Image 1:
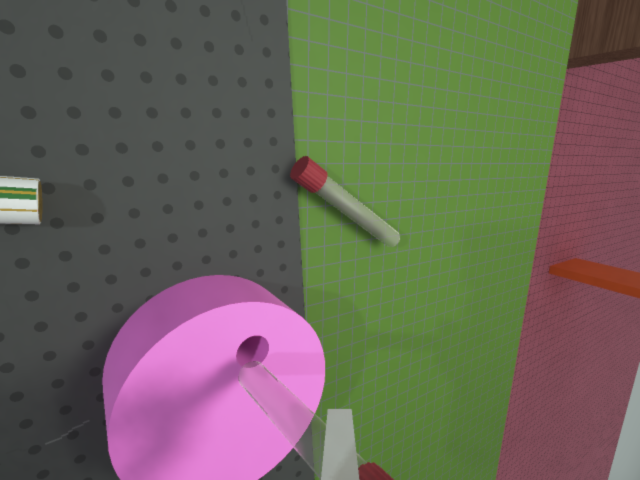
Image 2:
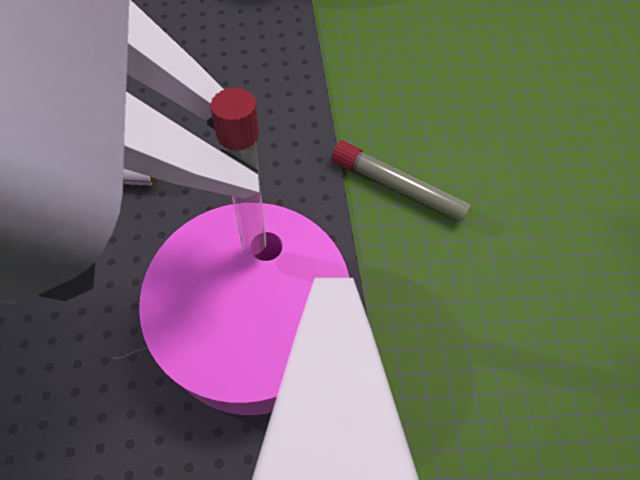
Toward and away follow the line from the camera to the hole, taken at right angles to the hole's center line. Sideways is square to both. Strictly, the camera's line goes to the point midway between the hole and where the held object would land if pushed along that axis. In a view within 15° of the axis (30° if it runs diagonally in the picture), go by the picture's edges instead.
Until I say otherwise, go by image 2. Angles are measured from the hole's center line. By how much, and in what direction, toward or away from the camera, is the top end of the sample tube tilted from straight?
5.2° away from the camera

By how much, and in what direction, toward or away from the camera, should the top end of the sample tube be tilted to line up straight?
5.2° toward the camera

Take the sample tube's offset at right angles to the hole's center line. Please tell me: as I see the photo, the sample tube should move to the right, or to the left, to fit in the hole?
To the right

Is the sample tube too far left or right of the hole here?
left

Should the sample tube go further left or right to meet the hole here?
right

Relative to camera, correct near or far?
Far

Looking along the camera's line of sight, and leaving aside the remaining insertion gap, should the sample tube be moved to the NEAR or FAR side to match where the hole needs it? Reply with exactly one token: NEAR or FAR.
FAR

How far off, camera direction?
2.2 mm too close to the camera.

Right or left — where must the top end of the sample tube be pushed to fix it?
It must be pushed to the left.

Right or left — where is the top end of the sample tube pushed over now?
It is pushed over to the right.

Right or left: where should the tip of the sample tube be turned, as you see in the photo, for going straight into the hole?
right
